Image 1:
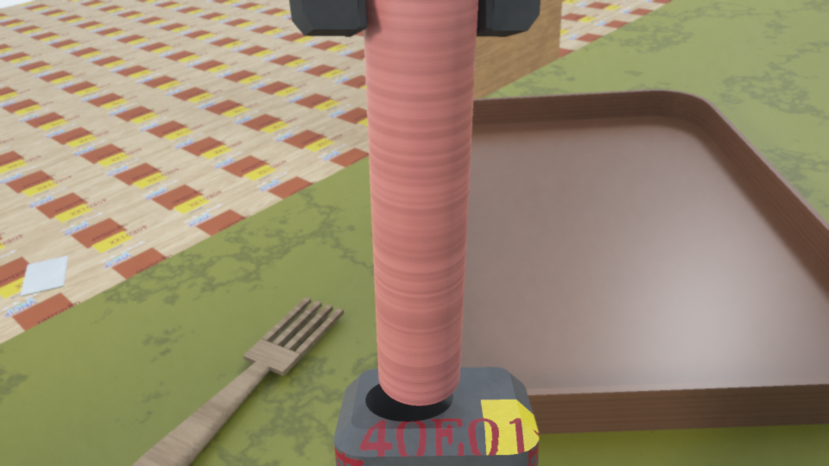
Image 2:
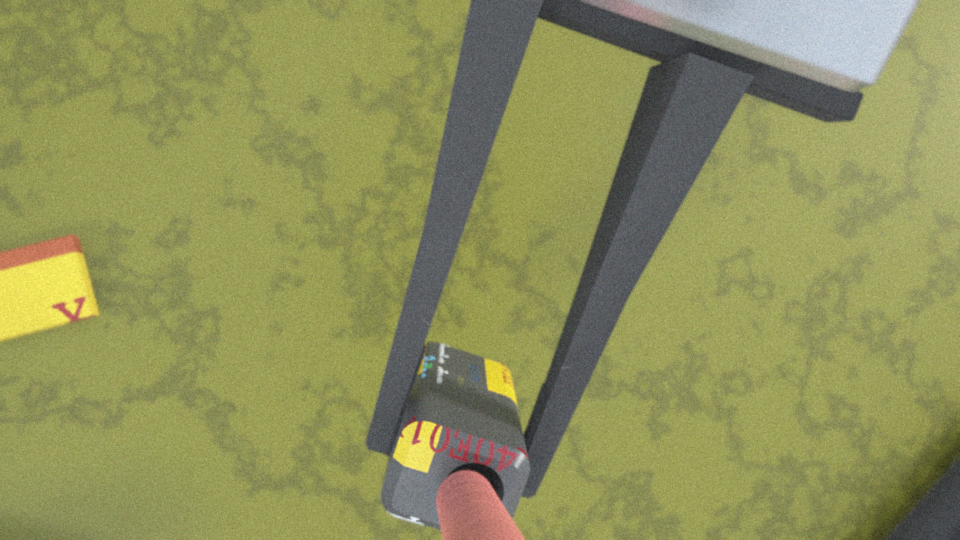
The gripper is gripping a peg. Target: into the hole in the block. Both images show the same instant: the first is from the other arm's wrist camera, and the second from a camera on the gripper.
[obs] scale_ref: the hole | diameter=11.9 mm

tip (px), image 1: (419, 374)
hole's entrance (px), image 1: (409, 397)
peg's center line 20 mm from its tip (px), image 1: (419, 253)
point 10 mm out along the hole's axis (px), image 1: (406, 329)
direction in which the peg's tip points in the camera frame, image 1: [0.00, 0.84, 0.55]
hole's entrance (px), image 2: (473, 491)
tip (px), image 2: (465, 500)
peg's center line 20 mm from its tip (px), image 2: (474, 522)
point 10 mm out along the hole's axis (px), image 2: (474, 517)
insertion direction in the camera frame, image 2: [-0.03, -0.18, 0.98]
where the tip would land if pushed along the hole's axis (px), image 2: (465, 492)
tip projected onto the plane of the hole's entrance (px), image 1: (419, 395)
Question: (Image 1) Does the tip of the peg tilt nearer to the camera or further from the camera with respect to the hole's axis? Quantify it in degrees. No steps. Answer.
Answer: further, 17°
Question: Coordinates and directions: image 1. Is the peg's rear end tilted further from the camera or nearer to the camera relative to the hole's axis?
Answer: nearer
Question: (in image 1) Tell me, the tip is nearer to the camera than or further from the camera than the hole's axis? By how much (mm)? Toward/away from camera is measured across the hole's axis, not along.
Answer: further, 1 mm
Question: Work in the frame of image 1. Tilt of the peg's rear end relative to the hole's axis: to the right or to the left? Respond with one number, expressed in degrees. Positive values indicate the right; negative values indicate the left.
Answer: 1
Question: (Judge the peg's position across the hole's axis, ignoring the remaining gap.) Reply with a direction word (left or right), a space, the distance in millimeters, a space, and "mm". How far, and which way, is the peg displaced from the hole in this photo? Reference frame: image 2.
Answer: left 2 mm
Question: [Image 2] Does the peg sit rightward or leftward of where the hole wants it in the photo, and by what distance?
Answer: Leftward, 2 mm
